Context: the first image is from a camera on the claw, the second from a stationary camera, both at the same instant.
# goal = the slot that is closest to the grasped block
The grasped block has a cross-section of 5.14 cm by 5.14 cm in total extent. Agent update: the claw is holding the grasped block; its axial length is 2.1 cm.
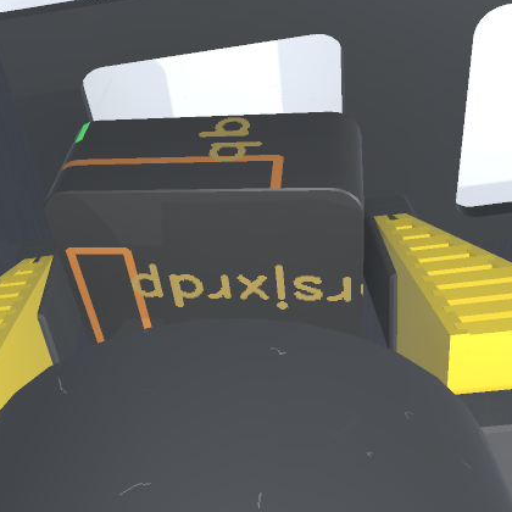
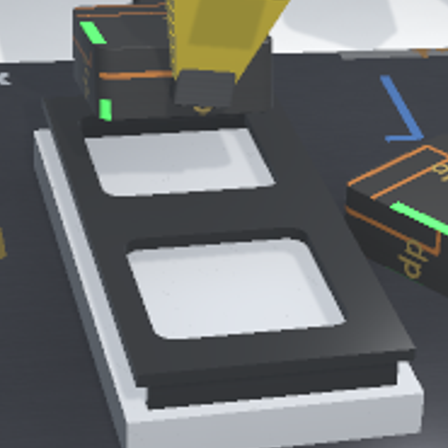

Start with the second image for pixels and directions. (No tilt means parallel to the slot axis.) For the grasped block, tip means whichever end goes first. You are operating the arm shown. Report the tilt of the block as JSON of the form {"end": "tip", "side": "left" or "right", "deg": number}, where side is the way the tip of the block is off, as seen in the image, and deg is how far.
{"end": "tip", "side": "right", "deg": 2}
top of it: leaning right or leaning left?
left
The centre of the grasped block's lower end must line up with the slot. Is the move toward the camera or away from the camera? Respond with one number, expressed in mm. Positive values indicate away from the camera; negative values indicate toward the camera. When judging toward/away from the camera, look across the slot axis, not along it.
-0.4
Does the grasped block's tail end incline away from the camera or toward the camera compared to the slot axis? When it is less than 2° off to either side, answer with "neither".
Away
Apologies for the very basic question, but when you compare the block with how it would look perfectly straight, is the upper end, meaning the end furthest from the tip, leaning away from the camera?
Yes
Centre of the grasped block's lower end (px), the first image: x=226, y=225
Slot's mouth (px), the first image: x=223, y=159
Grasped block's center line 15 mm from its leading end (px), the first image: x=216, y=279
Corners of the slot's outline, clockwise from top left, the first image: x=74, y=71, x=343, y=29, x=347, y=233, x=129, y=260
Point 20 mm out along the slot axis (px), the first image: x=229, y=219
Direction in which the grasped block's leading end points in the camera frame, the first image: [0.17, -0.65, 0.74]
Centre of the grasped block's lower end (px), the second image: x=170, y=92
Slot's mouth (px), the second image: x=176, y=149
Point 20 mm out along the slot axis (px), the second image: x=178, y=89
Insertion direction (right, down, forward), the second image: [-0.07, 0.85, 0.52]
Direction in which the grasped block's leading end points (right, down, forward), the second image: [-0.03, 0.93, 0.37]
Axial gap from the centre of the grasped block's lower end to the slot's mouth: 18.8 mm
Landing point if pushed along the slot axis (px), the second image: x=169, y=149
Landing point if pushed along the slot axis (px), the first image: x=220, y=168
